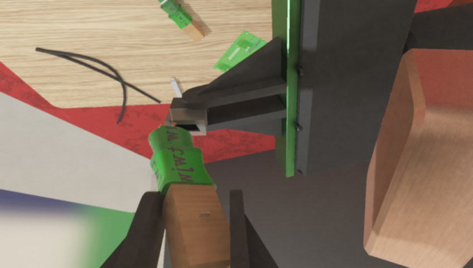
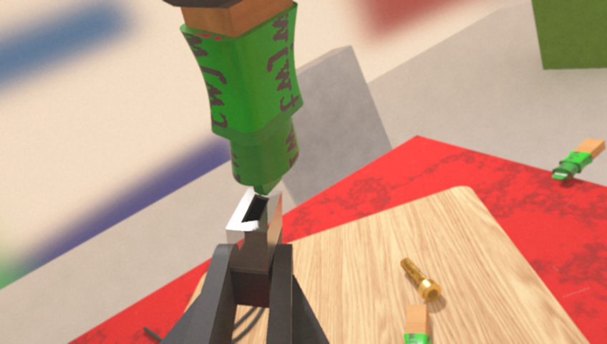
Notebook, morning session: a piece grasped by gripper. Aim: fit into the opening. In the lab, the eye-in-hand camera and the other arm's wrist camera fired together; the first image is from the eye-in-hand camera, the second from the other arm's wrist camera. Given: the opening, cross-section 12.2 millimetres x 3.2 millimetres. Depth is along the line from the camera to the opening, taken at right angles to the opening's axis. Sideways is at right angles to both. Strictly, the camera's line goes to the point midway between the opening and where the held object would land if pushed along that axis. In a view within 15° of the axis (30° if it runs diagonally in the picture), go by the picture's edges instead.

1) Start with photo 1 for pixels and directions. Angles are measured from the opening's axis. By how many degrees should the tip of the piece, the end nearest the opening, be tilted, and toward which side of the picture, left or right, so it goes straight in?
19° to the right
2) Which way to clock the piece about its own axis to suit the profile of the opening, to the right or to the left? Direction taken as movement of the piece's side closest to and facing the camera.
Left
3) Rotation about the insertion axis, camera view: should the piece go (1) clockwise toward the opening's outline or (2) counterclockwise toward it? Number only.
2
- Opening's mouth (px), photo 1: [186, 128]
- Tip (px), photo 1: [167, 126]
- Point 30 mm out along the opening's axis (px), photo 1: [176, 171]
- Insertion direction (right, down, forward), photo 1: [-0.03, -0.59, 0.80]
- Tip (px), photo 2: [271, 186]
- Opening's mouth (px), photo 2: [256, 207]
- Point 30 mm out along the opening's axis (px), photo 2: [250, 83]
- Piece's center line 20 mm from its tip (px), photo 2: [261, 125]
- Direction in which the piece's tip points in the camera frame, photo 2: [0.05, 0.71, 0.70]
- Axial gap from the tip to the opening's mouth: 1.8 mm
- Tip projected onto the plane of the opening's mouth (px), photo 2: [271, 192]
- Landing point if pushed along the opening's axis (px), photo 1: [168, 124]
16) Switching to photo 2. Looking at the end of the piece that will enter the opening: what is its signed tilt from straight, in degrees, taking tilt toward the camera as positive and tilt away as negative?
-19°
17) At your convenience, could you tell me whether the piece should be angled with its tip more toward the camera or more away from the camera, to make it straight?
Toward
